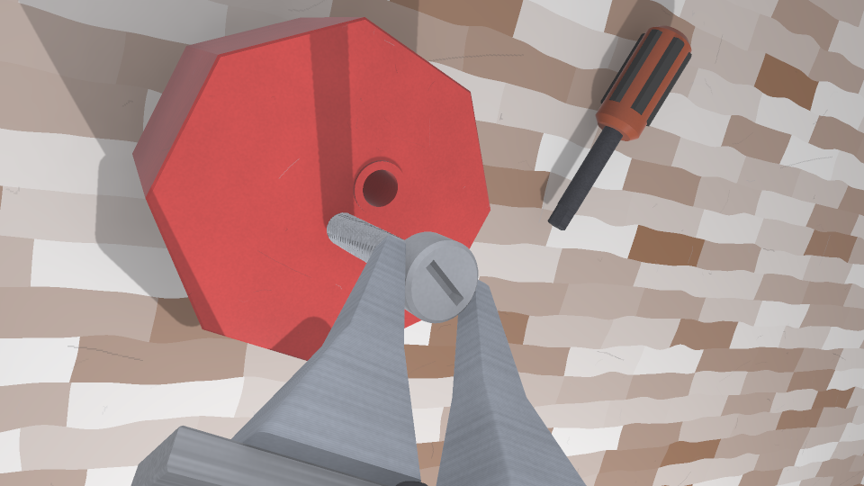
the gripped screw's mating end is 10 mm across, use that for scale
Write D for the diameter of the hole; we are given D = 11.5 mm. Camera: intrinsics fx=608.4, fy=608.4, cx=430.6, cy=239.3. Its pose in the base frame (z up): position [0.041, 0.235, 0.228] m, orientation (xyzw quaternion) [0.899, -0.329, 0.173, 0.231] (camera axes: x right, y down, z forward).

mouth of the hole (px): (380, 188)
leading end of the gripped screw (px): (341, 228)
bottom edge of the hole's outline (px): (381, 206)
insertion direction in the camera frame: [-0.46, -0.30, 0.83]
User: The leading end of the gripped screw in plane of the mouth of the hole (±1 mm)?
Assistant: yes
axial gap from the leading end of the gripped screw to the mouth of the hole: 0.06 cm
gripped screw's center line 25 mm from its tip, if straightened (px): (374, 255)
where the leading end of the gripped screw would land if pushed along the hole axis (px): (340, 228)
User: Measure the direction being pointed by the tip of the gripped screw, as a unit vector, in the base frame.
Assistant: [-0.09, -0.02, -1.00]
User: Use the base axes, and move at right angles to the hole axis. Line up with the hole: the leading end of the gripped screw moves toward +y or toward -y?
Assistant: +y
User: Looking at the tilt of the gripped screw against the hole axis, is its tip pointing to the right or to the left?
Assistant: left
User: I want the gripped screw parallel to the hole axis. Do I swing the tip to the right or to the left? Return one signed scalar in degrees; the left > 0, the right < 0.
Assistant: -3
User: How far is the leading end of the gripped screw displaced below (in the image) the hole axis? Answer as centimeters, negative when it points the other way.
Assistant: 1.05
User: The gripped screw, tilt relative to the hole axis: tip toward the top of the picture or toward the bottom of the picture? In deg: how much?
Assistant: down, 4°
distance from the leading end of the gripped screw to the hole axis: 1.68 cm
